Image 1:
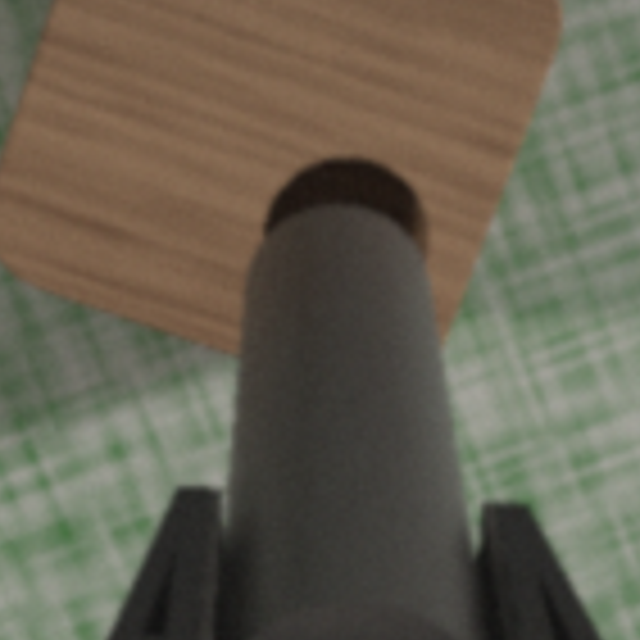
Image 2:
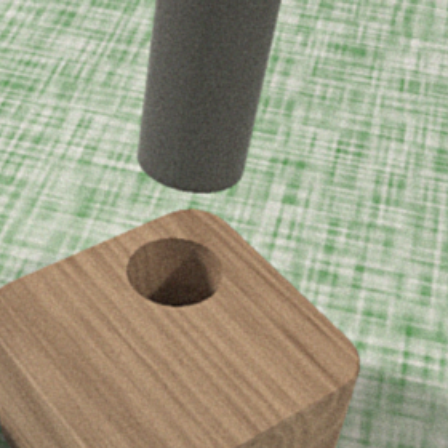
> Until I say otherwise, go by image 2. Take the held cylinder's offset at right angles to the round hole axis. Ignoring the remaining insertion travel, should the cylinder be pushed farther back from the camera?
Yes.
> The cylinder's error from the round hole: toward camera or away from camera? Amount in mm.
Toward camera, 2.1 mm.
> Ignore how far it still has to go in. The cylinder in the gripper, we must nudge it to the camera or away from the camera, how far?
Away from the camera, 2.1 mm.
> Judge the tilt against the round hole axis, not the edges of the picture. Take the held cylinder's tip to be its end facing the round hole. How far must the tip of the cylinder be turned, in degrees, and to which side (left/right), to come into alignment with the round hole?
5 degrees, right
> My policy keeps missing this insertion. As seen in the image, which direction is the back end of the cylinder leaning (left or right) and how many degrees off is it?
Right, 5 degrees
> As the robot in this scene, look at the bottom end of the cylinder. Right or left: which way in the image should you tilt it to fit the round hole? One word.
right
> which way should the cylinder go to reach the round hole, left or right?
left
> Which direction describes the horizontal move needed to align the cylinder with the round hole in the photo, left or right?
Left
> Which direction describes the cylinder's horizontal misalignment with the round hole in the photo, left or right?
Right
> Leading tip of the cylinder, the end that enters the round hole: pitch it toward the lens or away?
Away
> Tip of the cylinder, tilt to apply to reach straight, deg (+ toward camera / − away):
-5°
